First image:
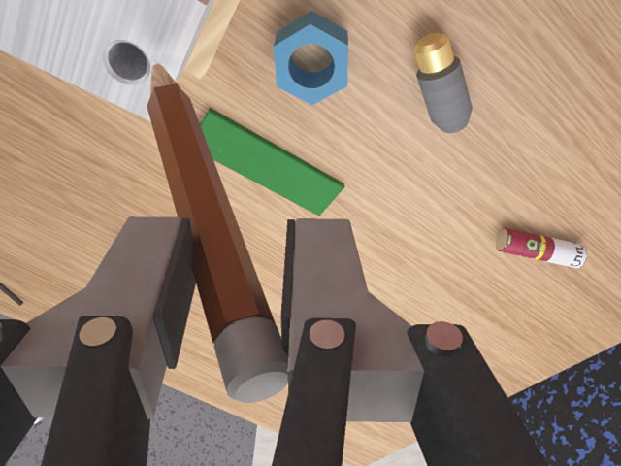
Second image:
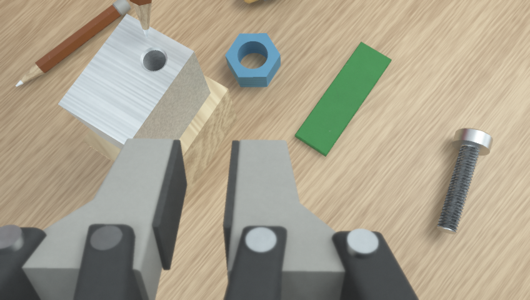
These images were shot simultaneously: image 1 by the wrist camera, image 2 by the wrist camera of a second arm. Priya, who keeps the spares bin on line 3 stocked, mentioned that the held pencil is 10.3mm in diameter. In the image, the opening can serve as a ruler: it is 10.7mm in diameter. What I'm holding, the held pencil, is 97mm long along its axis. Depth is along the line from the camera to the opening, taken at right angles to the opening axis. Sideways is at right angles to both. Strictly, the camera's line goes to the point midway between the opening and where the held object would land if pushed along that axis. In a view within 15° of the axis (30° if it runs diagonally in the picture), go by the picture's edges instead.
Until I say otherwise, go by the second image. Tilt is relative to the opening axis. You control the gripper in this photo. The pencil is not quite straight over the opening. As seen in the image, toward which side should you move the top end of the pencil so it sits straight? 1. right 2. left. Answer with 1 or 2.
2
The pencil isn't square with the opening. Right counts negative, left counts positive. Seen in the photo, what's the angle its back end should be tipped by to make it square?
17°
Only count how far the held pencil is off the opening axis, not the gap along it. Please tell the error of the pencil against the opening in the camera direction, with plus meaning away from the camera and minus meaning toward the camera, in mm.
+9 mm
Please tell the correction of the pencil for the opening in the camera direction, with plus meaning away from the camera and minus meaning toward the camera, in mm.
-9 mm
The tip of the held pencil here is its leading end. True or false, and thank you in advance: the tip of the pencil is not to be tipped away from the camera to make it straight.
False
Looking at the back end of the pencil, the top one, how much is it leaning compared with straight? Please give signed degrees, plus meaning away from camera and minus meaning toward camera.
+16°
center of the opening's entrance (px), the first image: (126, 63)
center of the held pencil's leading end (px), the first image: (154, 59)
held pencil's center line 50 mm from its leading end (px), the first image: (194, 182)
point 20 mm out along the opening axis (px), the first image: (102, 97)
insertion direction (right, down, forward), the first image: [0.04, -0.66, 0.75]
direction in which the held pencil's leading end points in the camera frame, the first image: [-0.35, -0.70, 0.63]
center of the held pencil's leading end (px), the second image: (147, 36)
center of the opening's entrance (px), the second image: (153, 59)
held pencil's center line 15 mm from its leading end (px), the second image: (143, 9)
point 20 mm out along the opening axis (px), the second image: (140, 37)
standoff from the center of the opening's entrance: 4 mm
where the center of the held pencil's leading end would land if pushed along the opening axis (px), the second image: (149, 41)
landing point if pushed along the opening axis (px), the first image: (158, 53)
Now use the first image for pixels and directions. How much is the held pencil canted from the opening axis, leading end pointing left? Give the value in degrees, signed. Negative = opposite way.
22
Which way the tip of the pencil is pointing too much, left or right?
It points too much to the left.
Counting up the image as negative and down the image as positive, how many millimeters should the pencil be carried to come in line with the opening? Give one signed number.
+3 mm
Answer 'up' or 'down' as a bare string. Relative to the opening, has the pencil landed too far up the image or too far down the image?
up
